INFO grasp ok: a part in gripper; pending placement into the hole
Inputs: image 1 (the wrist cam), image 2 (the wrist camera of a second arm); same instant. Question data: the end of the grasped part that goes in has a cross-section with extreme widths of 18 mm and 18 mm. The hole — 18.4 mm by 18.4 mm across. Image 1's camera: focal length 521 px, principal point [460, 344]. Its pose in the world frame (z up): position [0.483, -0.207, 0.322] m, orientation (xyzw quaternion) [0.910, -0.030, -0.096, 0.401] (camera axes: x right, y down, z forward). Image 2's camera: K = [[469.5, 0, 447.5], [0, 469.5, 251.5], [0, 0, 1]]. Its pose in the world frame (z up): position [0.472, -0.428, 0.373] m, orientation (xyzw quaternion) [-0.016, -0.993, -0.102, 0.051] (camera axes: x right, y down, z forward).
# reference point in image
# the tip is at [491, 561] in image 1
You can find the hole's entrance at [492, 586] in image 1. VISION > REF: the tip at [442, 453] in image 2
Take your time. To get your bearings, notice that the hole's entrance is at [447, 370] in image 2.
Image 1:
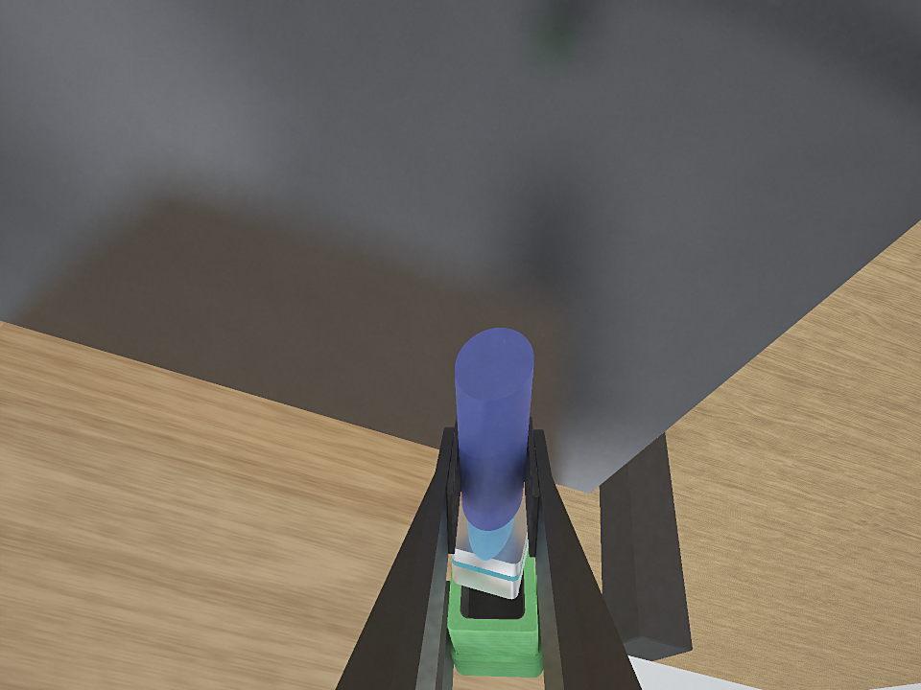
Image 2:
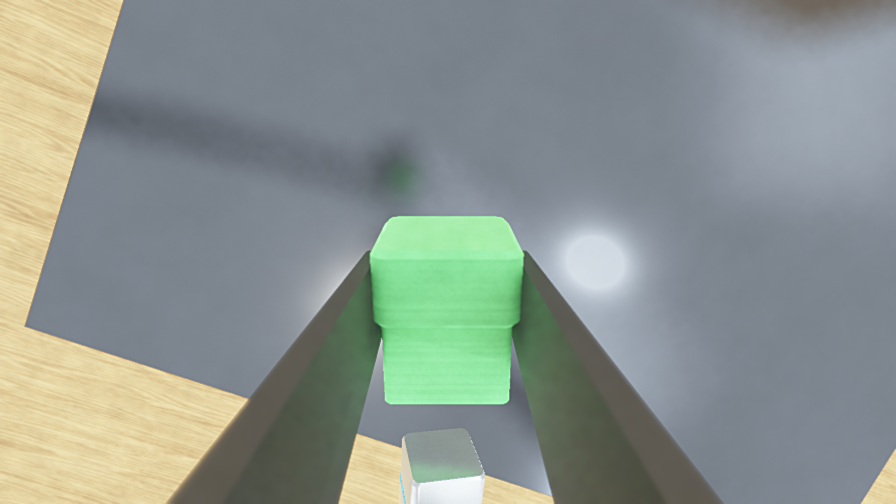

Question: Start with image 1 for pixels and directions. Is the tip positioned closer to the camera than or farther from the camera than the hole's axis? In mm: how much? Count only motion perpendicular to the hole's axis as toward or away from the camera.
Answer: Closer, 3.1 mm
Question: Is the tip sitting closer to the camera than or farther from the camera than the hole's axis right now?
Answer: Closer
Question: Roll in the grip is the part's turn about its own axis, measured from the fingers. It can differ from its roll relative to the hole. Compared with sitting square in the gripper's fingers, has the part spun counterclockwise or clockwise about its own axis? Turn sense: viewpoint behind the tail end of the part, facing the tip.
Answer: Clockwise
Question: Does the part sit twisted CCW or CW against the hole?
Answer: It sits twisted 13.3° CW.
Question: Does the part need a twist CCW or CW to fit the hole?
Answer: It needs a 13.3° twist CCW.
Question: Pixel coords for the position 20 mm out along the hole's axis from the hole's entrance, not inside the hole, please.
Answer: [488, 554]
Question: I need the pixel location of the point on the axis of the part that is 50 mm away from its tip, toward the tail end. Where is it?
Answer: [493, 451]
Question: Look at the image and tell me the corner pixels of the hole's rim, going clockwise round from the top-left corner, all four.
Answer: [464, 557], [521, 557], [523, 617], [461, 616]
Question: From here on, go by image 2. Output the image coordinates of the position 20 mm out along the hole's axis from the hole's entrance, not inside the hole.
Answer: [447, 439]
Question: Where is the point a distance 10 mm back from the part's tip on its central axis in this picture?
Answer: [439, 485]
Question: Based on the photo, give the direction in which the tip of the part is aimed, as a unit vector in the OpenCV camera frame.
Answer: [0.07, -0.95, -0.31]
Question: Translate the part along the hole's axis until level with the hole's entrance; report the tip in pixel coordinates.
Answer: [441, 377]
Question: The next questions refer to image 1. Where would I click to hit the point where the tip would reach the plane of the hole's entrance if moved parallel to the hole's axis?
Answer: [496, 595]
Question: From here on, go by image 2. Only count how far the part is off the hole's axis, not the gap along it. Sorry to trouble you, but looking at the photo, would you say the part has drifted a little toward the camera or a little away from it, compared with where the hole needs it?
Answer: toward
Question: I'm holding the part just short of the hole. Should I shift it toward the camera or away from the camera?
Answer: I should shift it away from the camera.
